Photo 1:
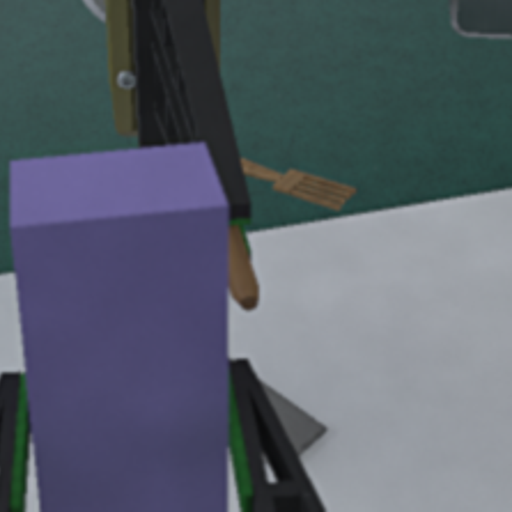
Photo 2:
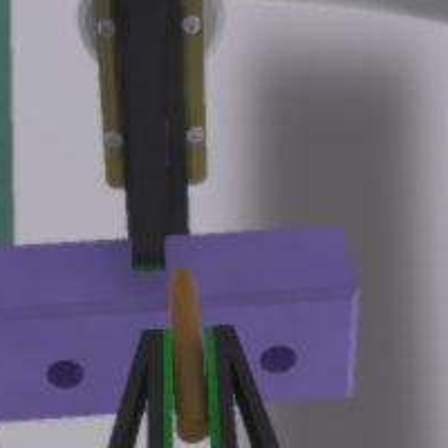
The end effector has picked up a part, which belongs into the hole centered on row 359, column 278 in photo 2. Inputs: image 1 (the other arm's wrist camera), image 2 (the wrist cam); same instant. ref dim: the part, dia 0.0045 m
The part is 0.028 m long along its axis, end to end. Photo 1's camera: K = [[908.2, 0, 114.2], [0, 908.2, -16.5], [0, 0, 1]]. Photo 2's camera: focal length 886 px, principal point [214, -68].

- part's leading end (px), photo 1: [249, 303]
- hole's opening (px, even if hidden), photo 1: [103, 231]
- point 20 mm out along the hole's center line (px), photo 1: [92, 155]
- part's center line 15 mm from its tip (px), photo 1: [228, 239]
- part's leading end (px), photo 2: [181, 273]
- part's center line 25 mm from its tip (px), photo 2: [191, 408]
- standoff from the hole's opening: 0.9 mm
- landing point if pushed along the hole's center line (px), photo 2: [181, 269]
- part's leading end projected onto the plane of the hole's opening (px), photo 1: [250, 307]

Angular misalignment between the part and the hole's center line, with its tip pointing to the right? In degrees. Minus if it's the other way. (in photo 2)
-1

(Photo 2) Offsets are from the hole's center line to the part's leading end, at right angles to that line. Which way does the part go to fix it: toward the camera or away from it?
Away from the camera, 22.2 mm.

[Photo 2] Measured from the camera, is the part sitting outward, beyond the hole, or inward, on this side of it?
Inward

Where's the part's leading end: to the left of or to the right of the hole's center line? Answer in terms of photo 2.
left

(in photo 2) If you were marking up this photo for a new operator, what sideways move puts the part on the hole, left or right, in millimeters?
Right, 14.3 mm

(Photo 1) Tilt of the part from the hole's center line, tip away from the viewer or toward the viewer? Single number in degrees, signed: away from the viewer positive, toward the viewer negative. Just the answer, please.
+1

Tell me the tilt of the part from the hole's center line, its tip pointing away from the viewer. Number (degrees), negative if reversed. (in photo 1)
+1

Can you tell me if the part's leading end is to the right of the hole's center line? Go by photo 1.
yes

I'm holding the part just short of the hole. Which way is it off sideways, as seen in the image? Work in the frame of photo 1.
Right.
